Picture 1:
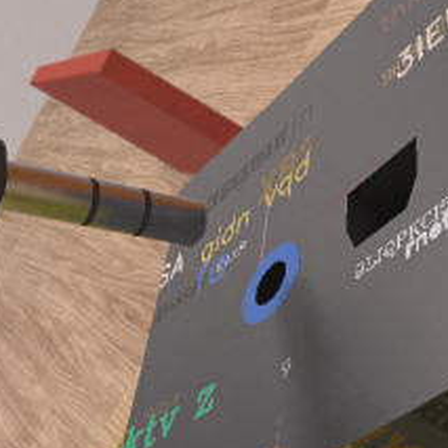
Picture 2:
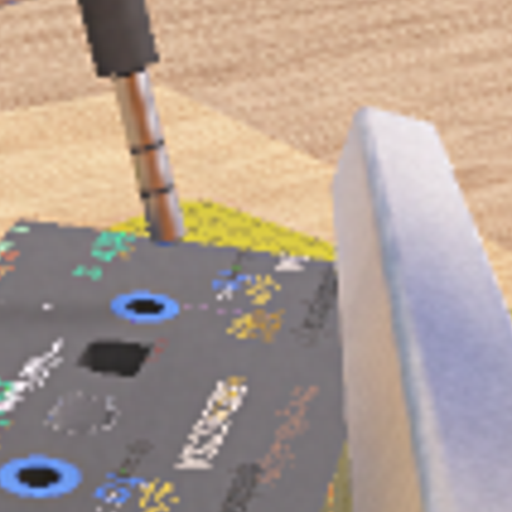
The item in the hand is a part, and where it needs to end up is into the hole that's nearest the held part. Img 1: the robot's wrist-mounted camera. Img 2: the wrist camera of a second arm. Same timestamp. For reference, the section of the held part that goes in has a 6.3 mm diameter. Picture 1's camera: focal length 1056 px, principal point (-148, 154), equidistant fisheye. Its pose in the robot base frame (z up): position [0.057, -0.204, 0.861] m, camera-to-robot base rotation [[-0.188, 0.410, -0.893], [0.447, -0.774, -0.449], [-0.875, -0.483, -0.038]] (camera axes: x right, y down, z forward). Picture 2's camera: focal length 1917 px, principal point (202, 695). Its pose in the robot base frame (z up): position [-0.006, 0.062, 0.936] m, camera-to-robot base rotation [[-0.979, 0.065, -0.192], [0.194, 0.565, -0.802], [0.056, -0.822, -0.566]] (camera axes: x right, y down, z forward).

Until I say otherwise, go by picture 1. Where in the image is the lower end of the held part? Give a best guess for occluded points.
(199, 224)
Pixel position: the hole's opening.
(270, 283)
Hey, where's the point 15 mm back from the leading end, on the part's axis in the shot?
(99, 204)
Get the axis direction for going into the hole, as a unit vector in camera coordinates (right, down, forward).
[0.87, 0.48, 0.04]
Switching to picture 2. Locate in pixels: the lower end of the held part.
(170, 242)
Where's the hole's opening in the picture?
(144, 306)
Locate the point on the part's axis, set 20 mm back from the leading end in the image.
(142, 127)
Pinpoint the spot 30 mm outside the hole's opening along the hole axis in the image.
(151, 140)
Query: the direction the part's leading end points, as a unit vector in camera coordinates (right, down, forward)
[0.23, 0.88, 0.42]
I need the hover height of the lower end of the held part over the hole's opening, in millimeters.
12.1
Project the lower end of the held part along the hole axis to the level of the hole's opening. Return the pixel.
(166, 307)
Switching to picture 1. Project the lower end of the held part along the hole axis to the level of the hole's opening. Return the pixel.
(268, 265)
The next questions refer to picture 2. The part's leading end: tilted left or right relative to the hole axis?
right
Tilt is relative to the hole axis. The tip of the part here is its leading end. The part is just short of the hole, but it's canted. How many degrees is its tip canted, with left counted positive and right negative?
-16°
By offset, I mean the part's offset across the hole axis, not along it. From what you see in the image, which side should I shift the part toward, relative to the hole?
The left
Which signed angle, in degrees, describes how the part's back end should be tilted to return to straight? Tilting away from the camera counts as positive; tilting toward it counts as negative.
-9°
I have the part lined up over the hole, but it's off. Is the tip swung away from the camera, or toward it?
Toward the camera.
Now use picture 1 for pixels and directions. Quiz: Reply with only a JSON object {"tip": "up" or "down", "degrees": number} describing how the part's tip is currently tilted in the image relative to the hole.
{"tip": "up", "degrees": 16}
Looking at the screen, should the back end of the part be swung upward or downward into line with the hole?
upward
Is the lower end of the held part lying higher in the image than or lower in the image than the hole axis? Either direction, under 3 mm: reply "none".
none
